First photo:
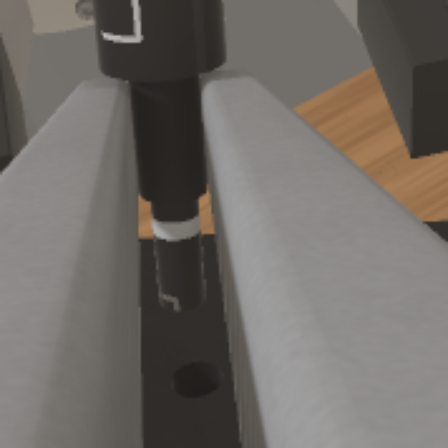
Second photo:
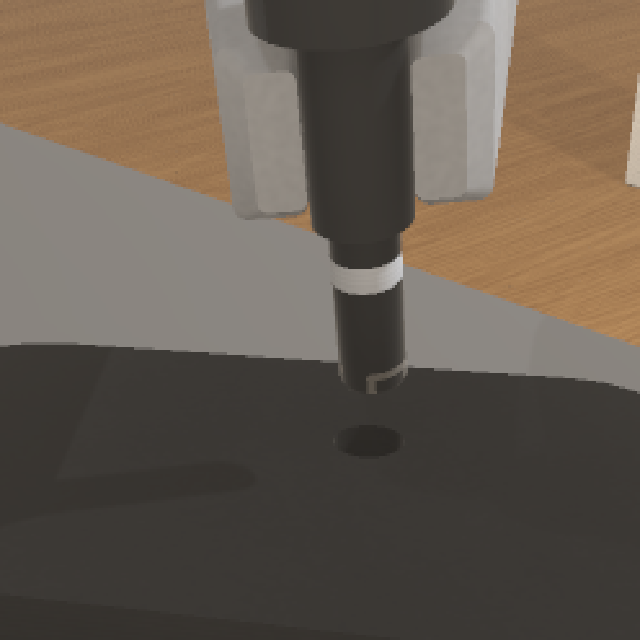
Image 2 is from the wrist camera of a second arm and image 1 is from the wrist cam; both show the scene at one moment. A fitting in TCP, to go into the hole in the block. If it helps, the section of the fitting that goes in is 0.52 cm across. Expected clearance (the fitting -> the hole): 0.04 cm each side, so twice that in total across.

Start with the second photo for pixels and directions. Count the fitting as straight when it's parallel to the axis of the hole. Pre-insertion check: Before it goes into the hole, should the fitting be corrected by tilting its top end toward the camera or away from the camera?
Its top end should be tilted 10° away from the camera.
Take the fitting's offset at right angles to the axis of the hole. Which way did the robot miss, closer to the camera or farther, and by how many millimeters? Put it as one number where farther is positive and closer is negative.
-4.4 mm
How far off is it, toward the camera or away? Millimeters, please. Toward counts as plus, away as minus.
+4.4 mm
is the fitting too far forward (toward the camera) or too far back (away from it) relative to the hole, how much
too far forward, 4.4 mm
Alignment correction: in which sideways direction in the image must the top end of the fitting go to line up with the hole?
Right
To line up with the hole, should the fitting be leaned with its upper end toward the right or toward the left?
Its upper end should be leaned toward the right.
